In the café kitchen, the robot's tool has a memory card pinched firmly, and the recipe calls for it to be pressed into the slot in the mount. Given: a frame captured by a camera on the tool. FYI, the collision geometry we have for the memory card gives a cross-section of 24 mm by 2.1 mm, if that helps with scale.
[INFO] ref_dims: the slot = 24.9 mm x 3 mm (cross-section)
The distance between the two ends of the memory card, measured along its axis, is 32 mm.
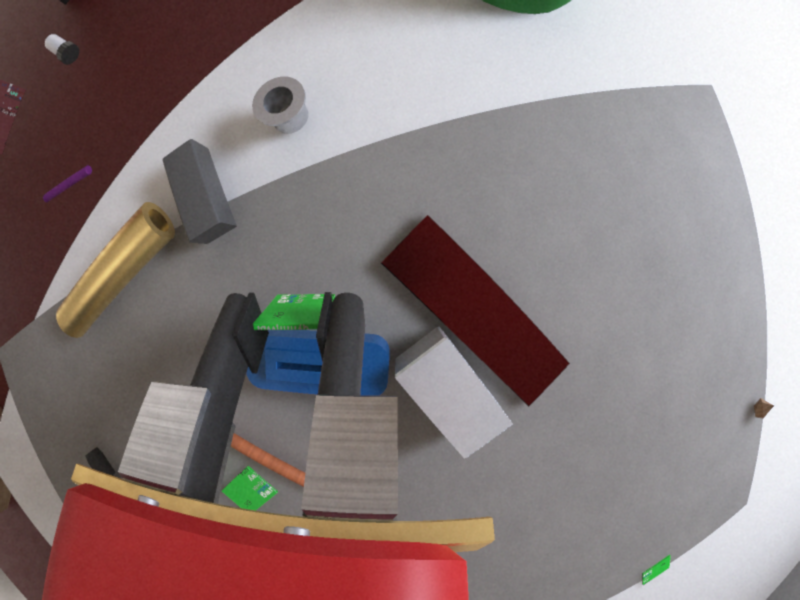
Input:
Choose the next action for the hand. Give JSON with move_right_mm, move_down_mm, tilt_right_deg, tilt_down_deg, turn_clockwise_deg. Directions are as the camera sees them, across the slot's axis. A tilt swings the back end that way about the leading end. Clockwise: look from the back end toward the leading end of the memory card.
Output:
{"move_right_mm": -5.2, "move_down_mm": 32.9, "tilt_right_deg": -3, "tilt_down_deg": -13, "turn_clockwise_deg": 3}
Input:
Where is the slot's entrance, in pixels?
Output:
(302, 367)
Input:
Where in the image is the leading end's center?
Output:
(305, 296)
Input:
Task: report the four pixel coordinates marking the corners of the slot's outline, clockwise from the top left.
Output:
(276, 362), (330, 366), (329, 373), (276, 368)
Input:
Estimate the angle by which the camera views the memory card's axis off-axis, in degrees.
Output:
21°
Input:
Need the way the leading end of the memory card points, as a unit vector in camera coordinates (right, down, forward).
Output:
[-0.05, -0.32, 0.95]
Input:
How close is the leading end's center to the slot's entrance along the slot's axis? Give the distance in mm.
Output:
9.4 mm
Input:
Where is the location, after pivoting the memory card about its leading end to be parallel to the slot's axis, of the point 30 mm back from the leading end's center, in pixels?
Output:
(283, 305)
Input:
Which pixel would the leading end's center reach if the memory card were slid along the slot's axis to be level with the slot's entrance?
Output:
(311, 294)
